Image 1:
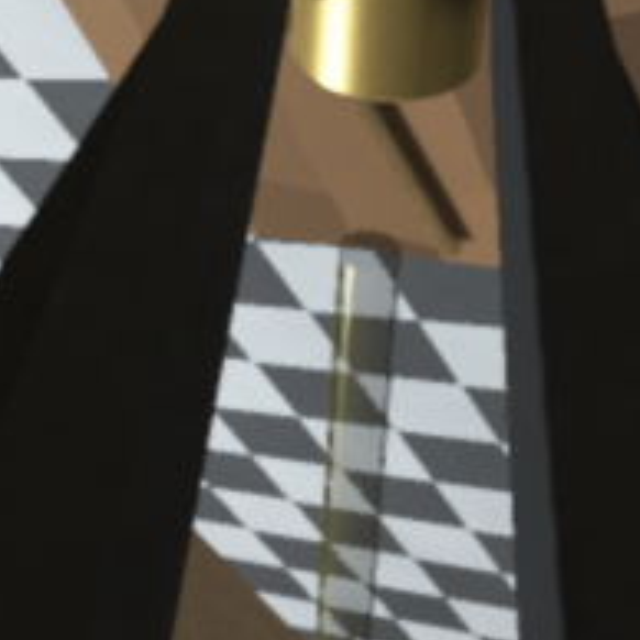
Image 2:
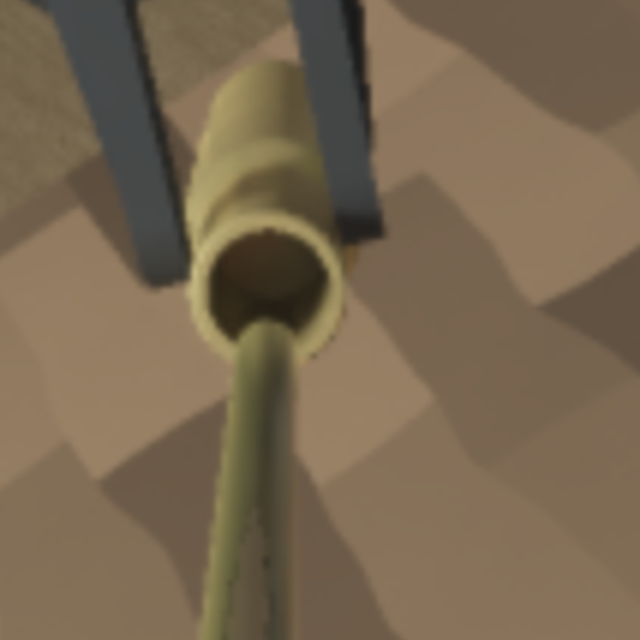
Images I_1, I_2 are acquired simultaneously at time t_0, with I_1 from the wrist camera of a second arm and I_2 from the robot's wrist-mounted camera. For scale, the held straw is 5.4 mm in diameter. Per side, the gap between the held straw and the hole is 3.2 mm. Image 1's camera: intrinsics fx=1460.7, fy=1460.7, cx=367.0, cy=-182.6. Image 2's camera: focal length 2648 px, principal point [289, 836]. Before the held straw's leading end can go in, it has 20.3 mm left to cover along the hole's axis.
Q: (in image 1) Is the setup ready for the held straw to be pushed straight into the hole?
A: Yes. It's lined up and straight, so guide it straight in.
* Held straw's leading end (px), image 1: [370, 249]
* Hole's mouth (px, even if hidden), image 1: [387, 51]
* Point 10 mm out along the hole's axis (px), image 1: [379, 158]
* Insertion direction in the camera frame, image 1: [0.05, -0.92, -0.39]
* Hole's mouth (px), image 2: [268, 292]
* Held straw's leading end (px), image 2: [266, 352]
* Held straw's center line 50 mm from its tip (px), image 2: [256, 496]
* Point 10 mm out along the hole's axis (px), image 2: [267, 313]
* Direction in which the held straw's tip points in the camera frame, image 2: [0.01, -0.37, 0.93]
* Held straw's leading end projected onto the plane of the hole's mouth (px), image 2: [269, 308]
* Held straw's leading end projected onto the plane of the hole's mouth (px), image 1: [384, 41]
